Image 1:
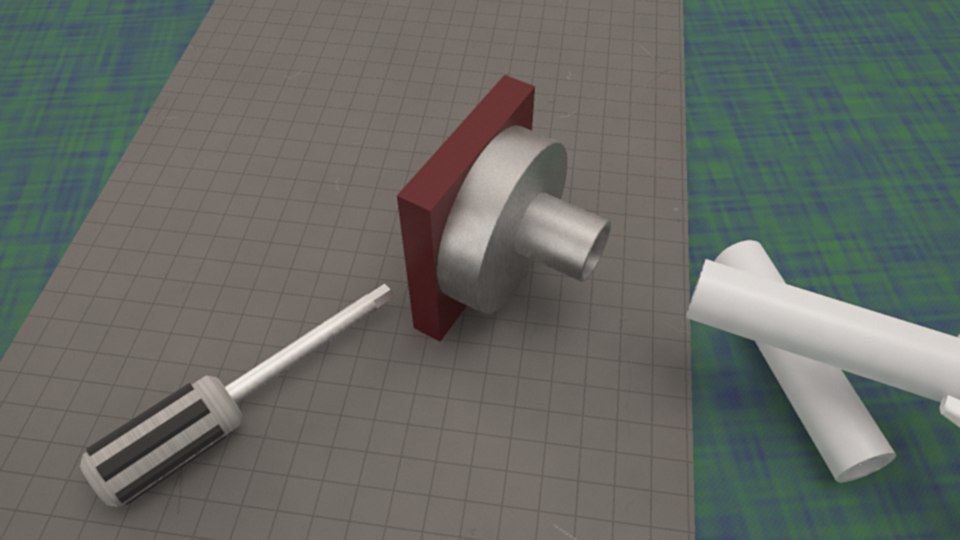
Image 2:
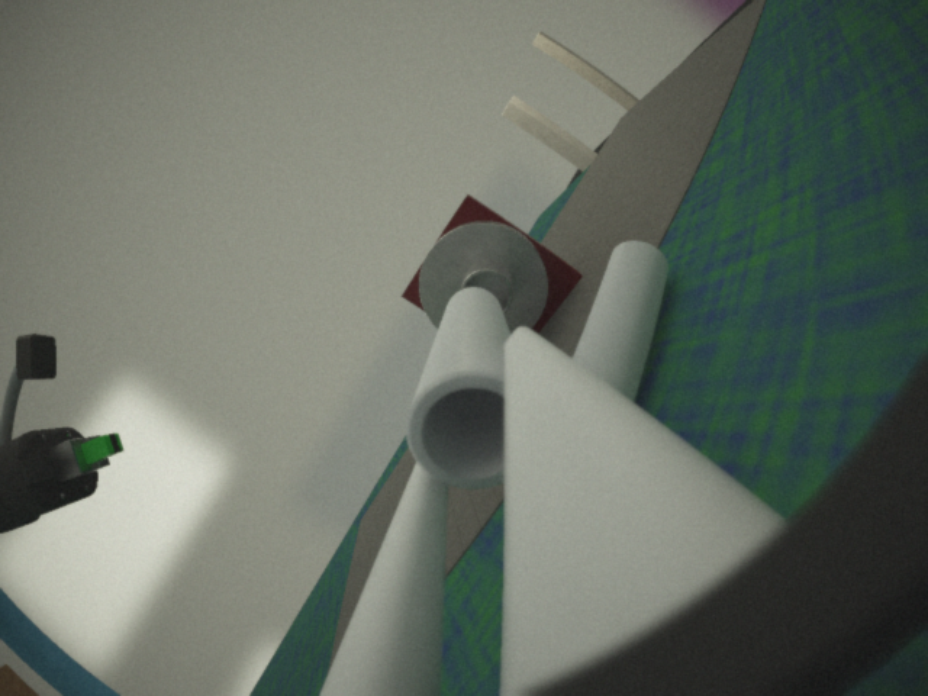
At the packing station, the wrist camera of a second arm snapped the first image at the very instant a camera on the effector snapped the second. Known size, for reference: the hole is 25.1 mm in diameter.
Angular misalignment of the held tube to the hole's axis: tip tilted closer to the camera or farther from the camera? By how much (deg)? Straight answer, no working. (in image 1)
closer, 5°
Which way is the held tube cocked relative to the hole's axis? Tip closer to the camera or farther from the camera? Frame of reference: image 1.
closer
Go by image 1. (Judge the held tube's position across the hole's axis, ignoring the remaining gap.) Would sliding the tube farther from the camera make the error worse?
No
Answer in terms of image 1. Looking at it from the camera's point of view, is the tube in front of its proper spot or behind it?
front
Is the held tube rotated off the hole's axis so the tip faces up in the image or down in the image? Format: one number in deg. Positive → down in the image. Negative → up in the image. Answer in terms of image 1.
6
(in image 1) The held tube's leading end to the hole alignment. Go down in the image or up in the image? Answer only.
down
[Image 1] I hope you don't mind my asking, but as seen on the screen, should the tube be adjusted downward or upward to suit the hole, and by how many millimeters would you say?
Downward, 2.7 mm
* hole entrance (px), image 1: [596, 251]
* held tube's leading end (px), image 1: [695, 288]
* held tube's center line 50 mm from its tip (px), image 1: [823, 329]
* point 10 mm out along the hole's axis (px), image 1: [618, 261]
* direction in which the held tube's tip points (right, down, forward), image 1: [-0.92, -0.31, 0.24]
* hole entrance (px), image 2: [486, 295]
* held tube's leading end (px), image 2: [473, 315]
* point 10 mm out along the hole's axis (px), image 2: [485, 300]
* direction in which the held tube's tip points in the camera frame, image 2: [0.02, -0.27, 0.96]
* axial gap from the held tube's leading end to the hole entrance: 43.6 mm
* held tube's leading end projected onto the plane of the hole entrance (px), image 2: [479, 290]
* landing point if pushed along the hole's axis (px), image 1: [597, 245]
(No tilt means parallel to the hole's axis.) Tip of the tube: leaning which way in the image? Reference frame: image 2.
Left
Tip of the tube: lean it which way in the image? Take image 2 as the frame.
Right
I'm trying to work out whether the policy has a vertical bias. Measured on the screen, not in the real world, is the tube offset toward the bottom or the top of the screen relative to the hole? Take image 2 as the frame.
Top
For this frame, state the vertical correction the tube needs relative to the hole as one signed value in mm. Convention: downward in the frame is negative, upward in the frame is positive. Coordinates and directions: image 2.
-2.4 mm
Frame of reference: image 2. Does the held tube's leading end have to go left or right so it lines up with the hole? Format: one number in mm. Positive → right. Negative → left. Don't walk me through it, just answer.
3.7
